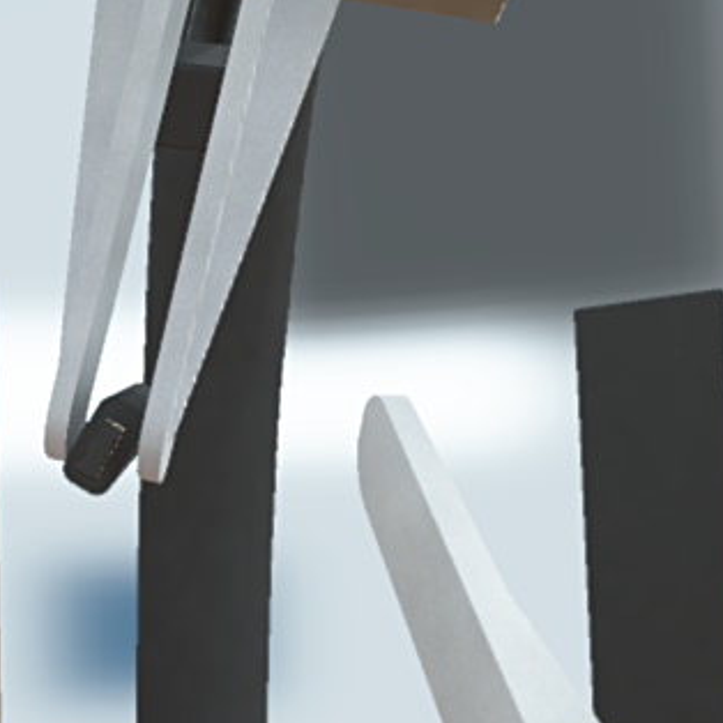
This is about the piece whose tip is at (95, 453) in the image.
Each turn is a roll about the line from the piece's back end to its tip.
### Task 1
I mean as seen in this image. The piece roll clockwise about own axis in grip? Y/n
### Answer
yes
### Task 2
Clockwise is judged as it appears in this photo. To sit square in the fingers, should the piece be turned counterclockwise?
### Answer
yes
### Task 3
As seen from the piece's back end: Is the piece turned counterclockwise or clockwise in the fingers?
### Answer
counterclockwise
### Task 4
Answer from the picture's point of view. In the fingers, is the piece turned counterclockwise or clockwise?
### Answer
clockwise
